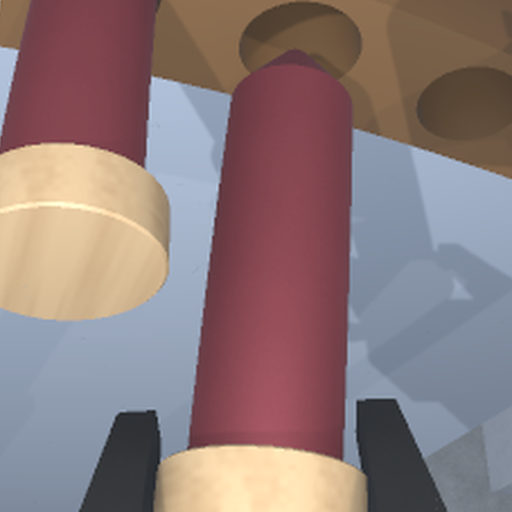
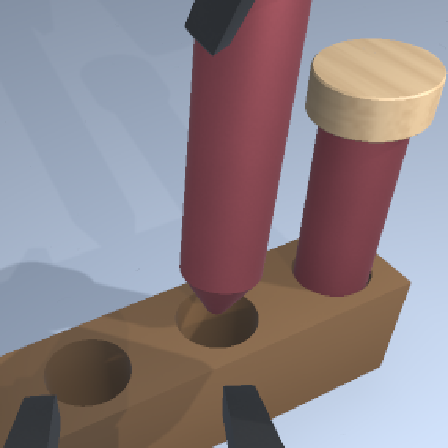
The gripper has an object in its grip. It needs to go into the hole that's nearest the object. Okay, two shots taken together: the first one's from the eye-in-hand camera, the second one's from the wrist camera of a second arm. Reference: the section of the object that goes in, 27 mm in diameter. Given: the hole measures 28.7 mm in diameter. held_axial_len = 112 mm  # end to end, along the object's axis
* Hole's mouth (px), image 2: (217, 317)
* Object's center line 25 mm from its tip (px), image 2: (223, 245)
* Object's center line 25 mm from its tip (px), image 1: (289, 137)
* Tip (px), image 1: (295, 58)
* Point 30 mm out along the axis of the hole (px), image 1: (310, 142)
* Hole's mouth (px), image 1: (300, 47)

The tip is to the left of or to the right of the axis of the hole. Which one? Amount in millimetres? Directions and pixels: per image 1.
Left, 1.4 mm

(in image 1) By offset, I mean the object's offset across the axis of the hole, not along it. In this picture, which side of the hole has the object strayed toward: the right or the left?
It has strayed toward the left.

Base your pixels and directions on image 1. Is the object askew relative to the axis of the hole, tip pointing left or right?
Right
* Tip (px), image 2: (216, 308)
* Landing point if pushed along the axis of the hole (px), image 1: (294, 52)
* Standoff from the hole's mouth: 2.4 mm
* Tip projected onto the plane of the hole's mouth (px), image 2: (215, 313)

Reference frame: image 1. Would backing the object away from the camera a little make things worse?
Yes

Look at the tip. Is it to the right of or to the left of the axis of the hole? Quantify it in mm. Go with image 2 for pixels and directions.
Left, 0.4 mm
